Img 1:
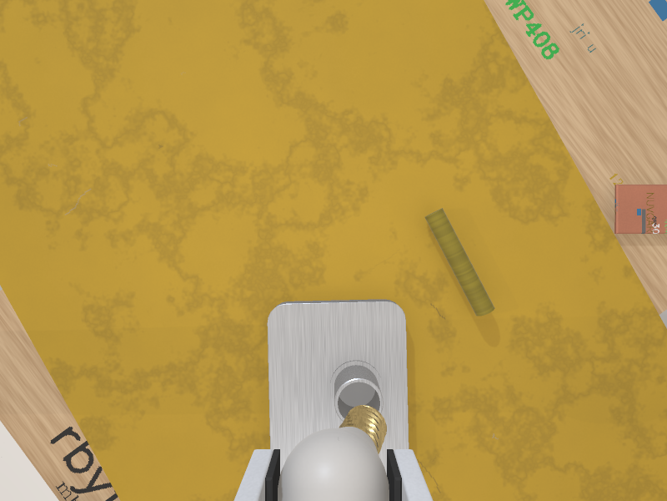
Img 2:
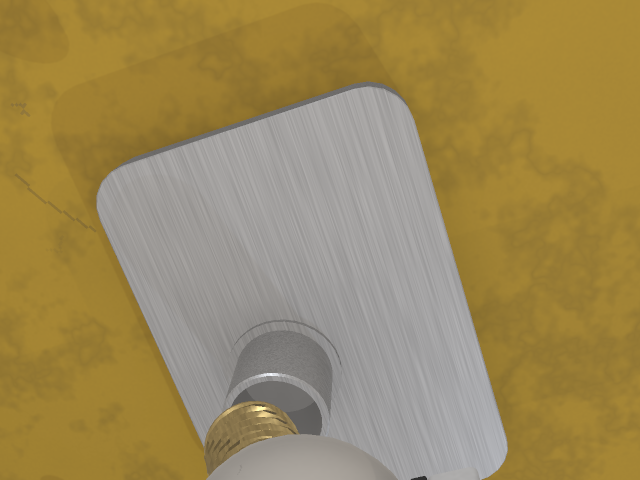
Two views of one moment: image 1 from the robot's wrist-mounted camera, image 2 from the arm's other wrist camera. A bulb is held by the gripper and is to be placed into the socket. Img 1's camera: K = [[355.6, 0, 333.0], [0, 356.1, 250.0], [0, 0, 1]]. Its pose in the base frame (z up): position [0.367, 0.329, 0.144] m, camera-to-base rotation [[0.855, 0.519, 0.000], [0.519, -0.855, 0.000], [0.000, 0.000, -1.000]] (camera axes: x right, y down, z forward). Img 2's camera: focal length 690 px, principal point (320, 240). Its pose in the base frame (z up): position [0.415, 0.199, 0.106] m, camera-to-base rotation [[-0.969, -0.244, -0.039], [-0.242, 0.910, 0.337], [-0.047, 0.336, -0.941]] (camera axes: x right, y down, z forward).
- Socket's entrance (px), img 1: (358, 403)
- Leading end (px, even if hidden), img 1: (366, 424)
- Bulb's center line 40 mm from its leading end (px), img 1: (330, 497)
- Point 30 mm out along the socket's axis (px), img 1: (365, 440)
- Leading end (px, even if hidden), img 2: (249, 443)
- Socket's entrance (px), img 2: (275, 421)
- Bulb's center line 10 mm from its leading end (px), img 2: (260, 470)
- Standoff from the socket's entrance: 0.0109 m
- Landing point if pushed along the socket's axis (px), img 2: (258, 408)
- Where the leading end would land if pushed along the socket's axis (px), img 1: (364, 411)
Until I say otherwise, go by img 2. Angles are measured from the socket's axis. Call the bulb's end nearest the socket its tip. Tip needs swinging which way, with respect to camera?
Toward the camera.
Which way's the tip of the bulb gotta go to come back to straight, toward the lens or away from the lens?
Toward
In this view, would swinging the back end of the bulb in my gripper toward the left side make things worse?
No
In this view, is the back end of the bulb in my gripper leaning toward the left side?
No
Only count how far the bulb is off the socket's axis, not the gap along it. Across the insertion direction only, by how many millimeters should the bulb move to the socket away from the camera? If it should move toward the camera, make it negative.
+2.1 mm
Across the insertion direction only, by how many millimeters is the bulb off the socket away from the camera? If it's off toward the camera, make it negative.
-2.1 mm
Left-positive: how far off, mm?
3.8 mm
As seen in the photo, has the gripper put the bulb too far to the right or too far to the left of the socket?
It has put it too far to the left.
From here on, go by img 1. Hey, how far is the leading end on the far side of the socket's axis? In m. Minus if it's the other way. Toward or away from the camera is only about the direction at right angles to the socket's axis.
+0.0040
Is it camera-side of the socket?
No.
